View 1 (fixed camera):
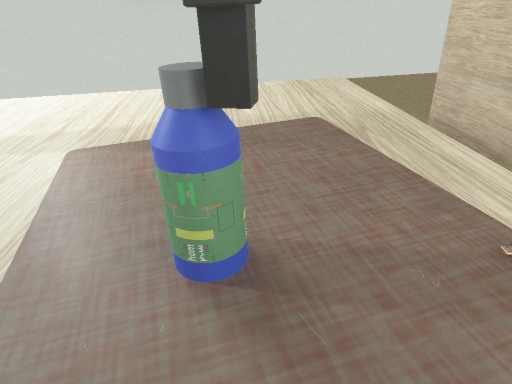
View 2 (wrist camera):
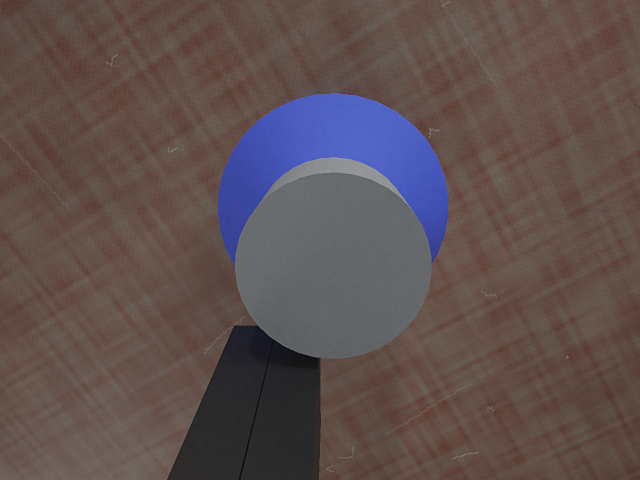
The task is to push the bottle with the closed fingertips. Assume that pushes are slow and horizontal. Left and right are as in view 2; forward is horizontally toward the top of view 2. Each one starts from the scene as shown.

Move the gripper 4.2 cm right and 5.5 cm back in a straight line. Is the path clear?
Yes

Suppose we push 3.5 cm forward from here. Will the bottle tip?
Yes.

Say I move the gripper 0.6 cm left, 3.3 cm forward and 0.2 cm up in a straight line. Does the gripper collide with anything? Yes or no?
Yes

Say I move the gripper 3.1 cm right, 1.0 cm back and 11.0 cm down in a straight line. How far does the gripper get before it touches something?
About 1.0 cm
